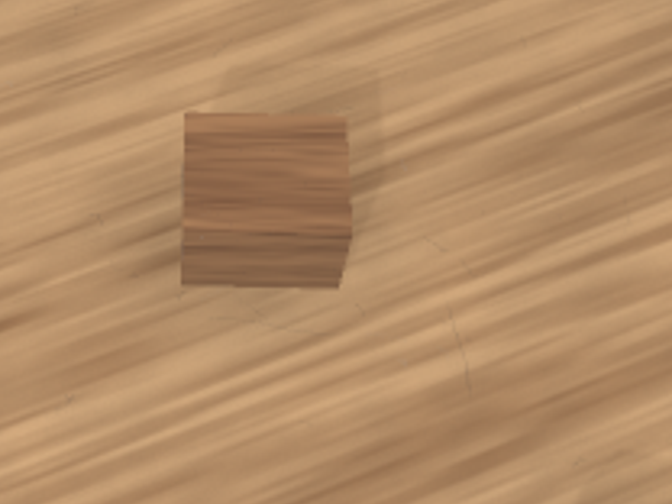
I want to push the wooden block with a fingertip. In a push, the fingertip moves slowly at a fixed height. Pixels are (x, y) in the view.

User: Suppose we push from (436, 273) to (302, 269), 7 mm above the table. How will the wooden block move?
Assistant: It slides, and turns clockwise by about 25° (seen from above).
